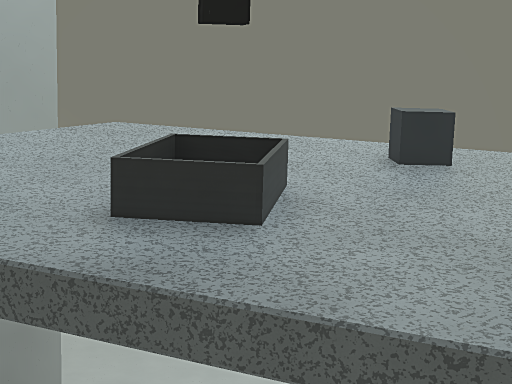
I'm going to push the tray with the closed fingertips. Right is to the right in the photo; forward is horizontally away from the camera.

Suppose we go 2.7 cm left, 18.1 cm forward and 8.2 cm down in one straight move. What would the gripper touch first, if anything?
Nothing
